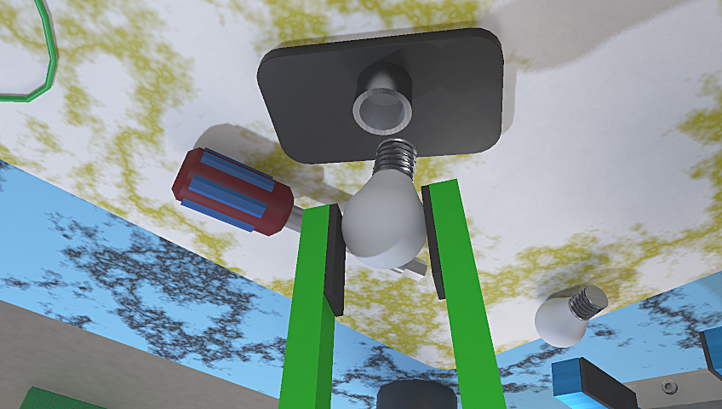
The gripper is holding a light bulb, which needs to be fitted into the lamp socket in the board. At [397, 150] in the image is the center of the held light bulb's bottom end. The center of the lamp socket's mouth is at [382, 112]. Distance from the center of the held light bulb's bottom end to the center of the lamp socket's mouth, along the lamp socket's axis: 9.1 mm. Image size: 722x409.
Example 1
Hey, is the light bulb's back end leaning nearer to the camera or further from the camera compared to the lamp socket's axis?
Further

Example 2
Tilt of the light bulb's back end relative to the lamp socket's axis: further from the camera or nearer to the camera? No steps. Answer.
Further

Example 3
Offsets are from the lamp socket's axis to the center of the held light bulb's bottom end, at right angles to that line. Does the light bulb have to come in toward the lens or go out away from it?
in

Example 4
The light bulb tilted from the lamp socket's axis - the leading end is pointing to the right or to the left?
Right

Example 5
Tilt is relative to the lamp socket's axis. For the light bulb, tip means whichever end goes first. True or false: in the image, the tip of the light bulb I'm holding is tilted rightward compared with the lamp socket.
True

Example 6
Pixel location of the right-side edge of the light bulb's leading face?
[416, 152]

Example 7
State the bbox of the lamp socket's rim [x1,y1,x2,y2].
[359, 93, 405, 130]

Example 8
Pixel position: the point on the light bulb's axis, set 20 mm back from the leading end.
[387, 206]

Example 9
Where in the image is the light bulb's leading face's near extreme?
[398, 137]

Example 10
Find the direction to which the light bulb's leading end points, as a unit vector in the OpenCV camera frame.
[0.16, -0.82, 0.55]

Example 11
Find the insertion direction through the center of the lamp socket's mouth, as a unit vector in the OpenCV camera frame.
[0.08, -0.75, 0.66]

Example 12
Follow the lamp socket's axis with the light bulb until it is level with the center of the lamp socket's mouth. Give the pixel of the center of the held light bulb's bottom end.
[398, 130]
